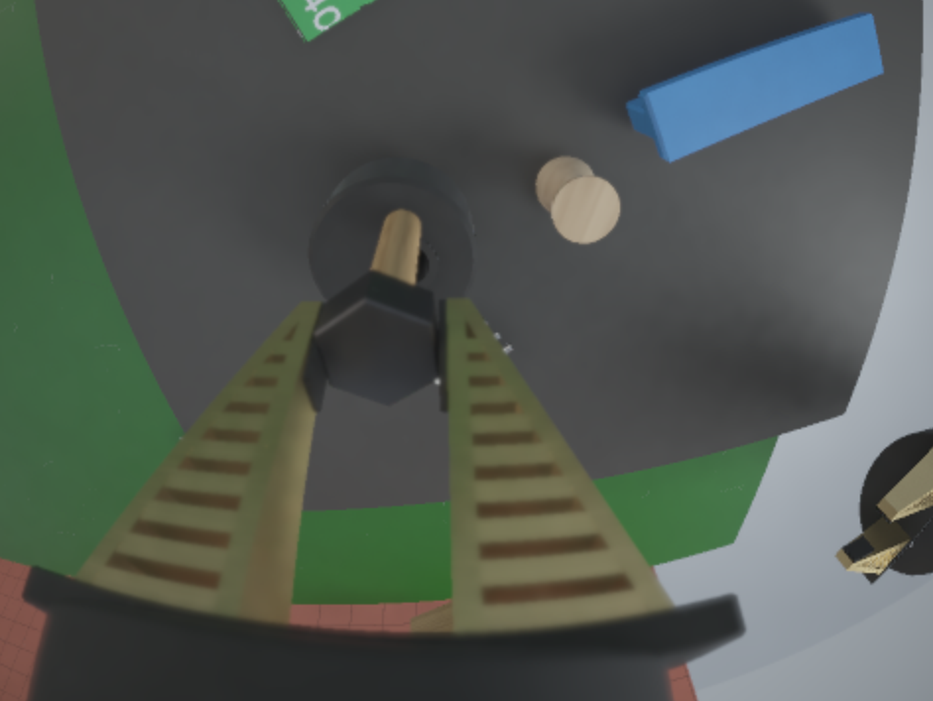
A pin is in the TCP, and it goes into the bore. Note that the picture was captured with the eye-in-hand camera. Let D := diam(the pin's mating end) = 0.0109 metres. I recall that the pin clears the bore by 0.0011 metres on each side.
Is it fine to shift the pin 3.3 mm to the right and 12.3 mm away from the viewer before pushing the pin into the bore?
Not yet. Tilt the pin's tail end 2° toward the viewer, pivoting on its tip. Then make that move, and push it straight in.
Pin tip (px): (402, 227)
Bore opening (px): (408, 265)
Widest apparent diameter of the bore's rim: 43 px
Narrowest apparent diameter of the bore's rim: 38 px
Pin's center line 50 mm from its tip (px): (384, 319)
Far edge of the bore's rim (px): (405, 284)
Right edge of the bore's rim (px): (429, 268)
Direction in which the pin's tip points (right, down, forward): [-0.04, -0.50, 0.86]
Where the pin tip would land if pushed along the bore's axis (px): (402, 226)
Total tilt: 2°
